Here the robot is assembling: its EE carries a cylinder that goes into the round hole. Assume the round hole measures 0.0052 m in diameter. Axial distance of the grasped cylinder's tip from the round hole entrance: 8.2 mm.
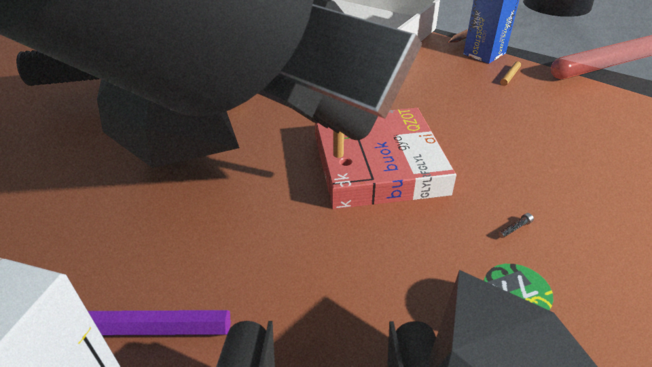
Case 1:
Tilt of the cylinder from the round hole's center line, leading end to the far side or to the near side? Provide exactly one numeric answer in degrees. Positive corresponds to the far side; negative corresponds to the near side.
0.3
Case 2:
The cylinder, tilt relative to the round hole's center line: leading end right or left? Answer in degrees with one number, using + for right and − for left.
-0.5
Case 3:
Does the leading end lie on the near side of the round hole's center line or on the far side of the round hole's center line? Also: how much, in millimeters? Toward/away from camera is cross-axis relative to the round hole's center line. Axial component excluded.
Near side, 5.4 mm
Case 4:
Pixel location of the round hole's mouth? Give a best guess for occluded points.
(345, 161)
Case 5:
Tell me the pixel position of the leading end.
(338, 154)
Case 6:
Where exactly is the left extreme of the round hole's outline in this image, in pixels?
(340, 161)
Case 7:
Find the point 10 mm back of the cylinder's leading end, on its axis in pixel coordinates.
(338, 136)
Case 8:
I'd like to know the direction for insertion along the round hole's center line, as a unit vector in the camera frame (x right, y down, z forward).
[0.01, 0.76, 0.65]
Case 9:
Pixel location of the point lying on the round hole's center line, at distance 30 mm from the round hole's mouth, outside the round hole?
(346, 105)
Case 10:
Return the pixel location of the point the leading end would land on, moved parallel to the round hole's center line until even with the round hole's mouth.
(338, 169)
